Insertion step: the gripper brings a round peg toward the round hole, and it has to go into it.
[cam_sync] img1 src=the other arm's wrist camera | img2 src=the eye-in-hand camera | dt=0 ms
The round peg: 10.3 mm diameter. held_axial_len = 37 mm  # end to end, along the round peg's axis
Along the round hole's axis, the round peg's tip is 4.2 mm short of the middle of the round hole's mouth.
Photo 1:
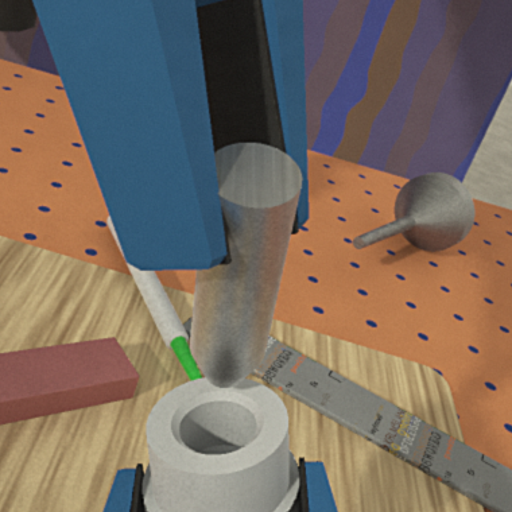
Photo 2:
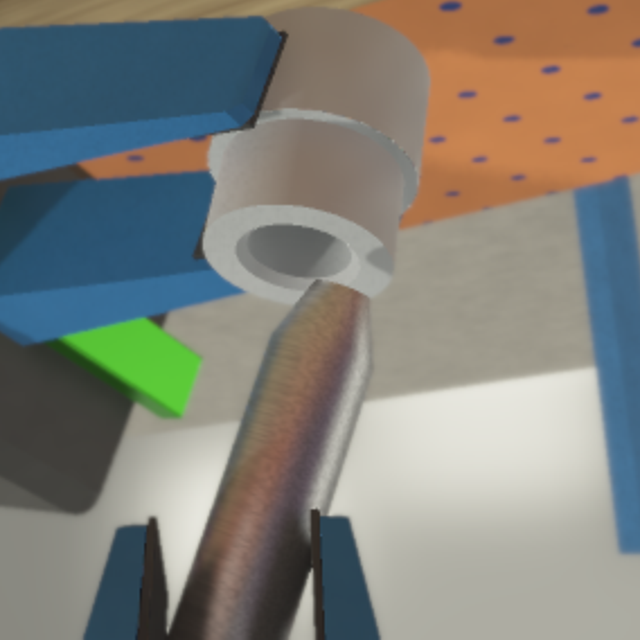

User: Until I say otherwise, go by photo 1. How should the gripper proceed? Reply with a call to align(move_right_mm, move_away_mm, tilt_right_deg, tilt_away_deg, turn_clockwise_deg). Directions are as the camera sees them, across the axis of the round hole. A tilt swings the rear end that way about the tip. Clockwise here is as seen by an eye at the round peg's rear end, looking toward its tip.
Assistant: align(-1.4, -5.4, -7, 20, 0)
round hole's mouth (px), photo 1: [217, 421]
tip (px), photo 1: [224, 370]
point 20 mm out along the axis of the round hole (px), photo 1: [209, 295]
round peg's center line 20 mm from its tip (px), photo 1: [238, 278]
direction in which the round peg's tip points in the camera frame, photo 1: [-0.13, 0.71, 0.69]
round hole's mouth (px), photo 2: [297, 259]
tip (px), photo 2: [342, 290]
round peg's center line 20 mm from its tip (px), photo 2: [273, 499]
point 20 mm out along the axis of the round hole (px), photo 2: [263, 450]
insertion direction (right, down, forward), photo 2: [0.14, -0.78, 0.61]
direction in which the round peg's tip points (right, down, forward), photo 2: [0.32, -0.89, 0.32]
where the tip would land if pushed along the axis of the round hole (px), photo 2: [347, 253]
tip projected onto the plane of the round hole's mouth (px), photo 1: [225, 394]
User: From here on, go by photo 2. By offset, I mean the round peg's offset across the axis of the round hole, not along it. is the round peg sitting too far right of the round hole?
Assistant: yes
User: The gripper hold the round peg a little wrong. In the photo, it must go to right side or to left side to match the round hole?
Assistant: Left side
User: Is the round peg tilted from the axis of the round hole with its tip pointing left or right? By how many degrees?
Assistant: right, 9.2 degrees
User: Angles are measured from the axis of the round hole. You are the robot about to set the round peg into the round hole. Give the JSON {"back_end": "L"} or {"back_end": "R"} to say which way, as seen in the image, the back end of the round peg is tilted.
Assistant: {"back_end": "L"}
